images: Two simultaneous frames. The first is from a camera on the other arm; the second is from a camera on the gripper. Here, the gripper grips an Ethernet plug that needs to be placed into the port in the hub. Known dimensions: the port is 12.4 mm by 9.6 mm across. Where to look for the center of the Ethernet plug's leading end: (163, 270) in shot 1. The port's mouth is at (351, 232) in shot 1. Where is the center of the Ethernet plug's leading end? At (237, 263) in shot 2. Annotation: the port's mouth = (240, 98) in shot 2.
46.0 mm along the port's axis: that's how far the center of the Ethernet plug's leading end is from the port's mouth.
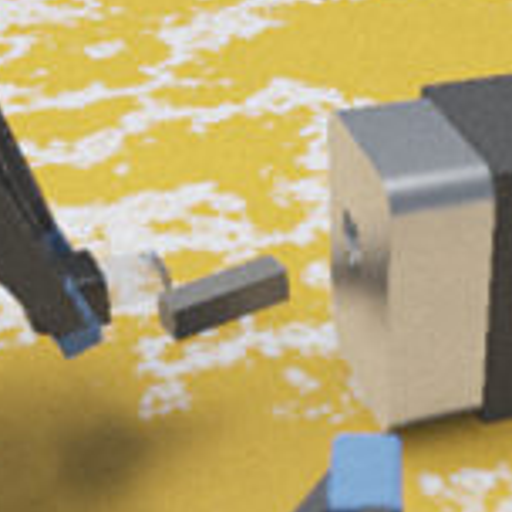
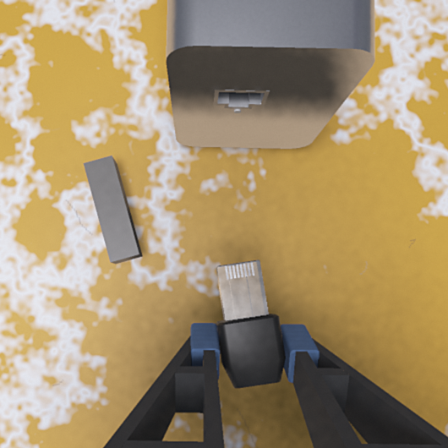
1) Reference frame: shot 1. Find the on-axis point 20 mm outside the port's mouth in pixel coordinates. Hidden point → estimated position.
(271, 245)

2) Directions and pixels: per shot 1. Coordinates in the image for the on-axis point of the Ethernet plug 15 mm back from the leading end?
(100, 285)

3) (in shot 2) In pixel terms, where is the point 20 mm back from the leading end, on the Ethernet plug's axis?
(248, 336)

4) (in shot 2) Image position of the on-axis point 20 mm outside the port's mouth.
(239, 169)

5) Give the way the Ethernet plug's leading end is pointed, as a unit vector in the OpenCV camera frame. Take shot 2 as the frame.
[-0.14, -0.99, 0.09]

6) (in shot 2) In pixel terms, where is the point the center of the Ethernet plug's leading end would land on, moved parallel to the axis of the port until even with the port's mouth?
(239, 100)

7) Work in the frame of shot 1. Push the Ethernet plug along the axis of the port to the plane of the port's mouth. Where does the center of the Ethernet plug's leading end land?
(351, 238)

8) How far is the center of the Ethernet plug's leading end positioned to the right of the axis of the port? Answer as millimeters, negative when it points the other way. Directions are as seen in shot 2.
0

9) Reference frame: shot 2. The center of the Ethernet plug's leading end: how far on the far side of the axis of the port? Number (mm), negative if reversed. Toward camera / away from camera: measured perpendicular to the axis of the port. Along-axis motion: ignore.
2

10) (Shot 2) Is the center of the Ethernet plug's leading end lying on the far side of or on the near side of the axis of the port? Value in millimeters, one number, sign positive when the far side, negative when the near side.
2

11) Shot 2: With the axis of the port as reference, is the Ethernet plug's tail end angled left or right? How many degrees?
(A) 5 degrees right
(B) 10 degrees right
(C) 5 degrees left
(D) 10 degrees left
B

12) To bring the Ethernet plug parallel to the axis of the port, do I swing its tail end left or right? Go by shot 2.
Left
